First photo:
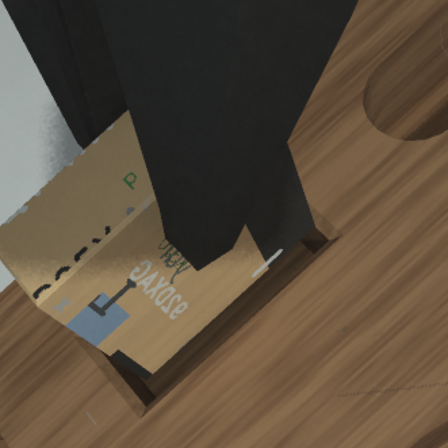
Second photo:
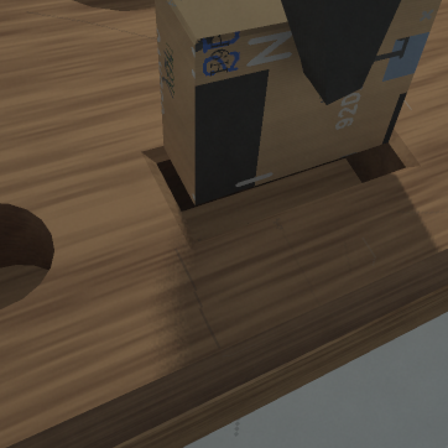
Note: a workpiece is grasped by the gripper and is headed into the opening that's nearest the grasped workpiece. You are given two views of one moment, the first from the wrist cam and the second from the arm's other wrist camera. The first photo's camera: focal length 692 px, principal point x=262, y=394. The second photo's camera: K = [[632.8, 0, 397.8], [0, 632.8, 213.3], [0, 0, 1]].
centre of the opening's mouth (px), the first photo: x=203, y=286
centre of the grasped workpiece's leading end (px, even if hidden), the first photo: x=208, y=279
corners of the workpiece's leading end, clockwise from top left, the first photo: x=108, y=329, x=266, y=185, x=311, y=227, x=147, y=377
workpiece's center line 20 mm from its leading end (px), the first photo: x=166, y=224
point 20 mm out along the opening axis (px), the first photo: x=162, y=234
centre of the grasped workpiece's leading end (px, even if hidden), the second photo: x=282, y=146
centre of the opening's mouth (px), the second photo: x=290, y=159
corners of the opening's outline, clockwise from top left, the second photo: x=155, y=156, x=363, y=98, x=408, y=161, x=197, y=236
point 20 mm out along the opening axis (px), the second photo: x=304, y=82
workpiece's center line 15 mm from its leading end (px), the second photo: x=292, y=88
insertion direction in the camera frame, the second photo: [-0.26, 0.55, 0.79]
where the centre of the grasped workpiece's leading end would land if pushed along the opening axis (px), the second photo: x=280, y=156
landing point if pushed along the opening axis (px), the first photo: x=213, y=286
